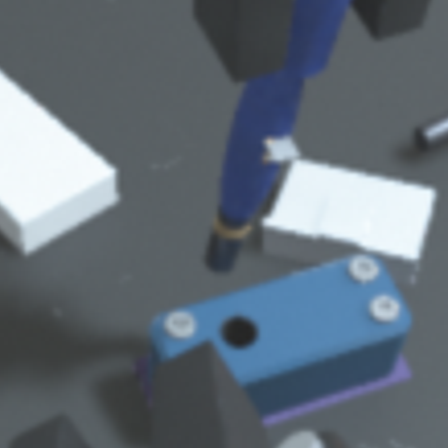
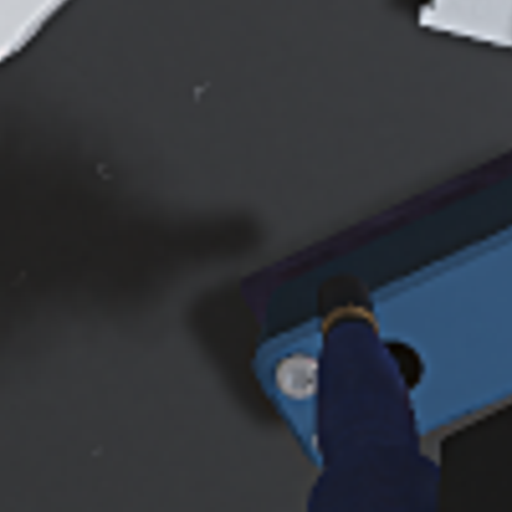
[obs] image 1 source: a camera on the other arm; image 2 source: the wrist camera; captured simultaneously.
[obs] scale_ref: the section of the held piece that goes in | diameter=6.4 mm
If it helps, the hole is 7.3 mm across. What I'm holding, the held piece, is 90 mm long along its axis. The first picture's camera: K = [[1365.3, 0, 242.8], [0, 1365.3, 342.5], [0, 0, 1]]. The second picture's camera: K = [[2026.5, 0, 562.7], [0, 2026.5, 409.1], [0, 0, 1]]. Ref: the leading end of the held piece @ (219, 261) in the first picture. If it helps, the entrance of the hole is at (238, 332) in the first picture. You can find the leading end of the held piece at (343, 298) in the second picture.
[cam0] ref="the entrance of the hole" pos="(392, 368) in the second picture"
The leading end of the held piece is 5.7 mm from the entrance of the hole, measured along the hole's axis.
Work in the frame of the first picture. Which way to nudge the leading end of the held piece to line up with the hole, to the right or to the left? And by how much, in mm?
Right, 5.5 mm
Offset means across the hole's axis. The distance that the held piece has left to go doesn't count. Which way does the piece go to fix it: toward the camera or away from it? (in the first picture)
Toward the camera, 12.0 mm.
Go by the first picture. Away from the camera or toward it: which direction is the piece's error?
Away from the camera.
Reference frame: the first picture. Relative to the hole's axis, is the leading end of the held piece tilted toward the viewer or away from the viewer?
Toward
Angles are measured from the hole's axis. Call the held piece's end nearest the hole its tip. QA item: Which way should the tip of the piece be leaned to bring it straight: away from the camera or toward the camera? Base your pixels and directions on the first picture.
The tip should be leaned 3° away from the camera.
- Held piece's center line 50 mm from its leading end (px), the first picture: (277, 80)
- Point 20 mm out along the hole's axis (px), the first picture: (247, 274)
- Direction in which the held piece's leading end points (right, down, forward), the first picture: [-0.21, 0.55, 0.81]
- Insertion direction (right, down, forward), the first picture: [-0.08, 0.52, 0.85]
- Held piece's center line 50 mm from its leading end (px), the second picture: (375, 477)
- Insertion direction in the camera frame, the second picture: [-0.03, -0.45, 0.89]
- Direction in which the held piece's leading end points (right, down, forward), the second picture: [-0.16, -0.40, 0.90]
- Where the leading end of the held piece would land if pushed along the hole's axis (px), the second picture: (346, 279)
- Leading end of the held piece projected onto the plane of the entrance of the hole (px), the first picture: (217, 278)
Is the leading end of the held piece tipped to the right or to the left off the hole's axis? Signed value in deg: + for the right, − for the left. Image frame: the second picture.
-7
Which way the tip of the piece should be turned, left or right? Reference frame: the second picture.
It should be turned to the right.
